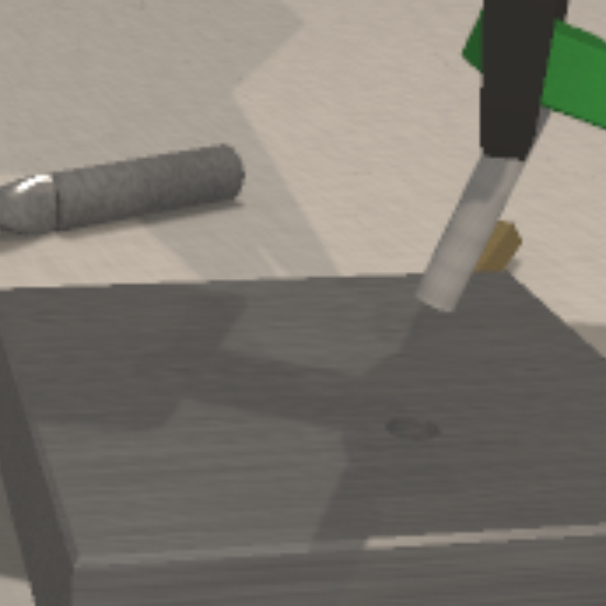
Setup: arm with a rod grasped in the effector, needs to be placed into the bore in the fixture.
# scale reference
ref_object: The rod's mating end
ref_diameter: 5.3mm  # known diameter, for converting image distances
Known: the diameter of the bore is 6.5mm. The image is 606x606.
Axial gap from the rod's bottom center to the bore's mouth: 9.5 mm
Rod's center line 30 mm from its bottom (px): (540, 84)
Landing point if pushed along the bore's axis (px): (427, 370)
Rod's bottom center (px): (433, 301)
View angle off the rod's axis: 75°
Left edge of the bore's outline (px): (385, 425)
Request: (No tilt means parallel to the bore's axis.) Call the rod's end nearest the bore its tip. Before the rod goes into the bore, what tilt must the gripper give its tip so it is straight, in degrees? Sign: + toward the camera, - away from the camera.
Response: -5°
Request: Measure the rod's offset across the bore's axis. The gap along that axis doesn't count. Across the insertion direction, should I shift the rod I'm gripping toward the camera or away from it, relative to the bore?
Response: I should shift it toward the camera.
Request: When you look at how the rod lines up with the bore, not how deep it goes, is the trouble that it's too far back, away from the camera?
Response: Yes
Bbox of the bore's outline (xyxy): [385, 416, 440, 440]
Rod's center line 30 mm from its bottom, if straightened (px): (457, 68)
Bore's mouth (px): (412, 428)
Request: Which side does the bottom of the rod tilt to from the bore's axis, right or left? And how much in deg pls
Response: Left, 19°
